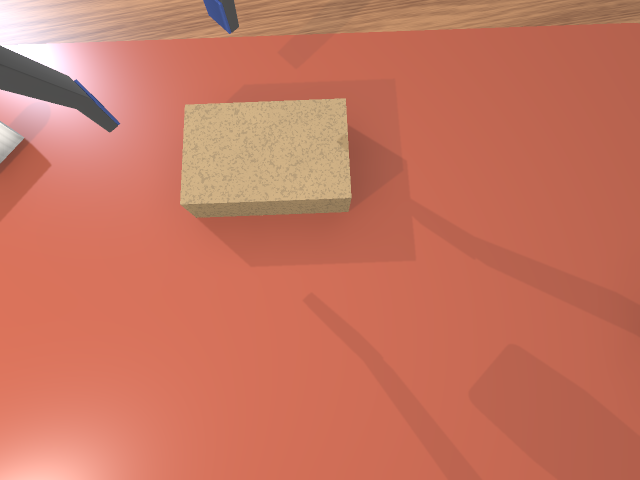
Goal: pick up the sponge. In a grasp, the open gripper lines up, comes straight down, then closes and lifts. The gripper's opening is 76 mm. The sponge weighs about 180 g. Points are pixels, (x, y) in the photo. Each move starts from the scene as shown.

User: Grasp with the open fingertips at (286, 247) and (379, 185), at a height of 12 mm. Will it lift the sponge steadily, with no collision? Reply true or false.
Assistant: false

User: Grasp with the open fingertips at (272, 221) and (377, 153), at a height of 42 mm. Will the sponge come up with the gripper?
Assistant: No.

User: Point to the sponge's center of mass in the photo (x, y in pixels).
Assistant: (268, 159)
